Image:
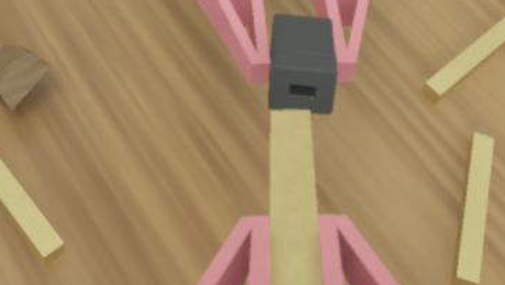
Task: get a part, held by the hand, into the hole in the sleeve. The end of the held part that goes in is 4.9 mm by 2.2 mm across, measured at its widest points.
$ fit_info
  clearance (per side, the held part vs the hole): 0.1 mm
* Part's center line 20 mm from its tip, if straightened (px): (290, 178)

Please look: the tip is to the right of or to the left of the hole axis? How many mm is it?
2 mm left
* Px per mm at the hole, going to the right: 4.9
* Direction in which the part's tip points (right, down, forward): [0.03, -0.36, 0.93]

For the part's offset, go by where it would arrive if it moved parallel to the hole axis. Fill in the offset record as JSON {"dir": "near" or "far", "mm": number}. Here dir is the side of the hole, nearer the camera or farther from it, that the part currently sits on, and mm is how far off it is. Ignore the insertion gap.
{"dir": "near", "mm": 2}
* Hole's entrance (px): (302, 91)
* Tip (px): (290, 112)
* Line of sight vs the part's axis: 31°
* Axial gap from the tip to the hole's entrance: 10 mm

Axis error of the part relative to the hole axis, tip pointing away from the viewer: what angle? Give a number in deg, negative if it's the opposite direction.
3

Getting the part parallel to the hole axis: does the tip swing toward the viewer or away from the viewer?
Toward
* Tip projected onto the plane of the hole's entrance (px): (290, 85)
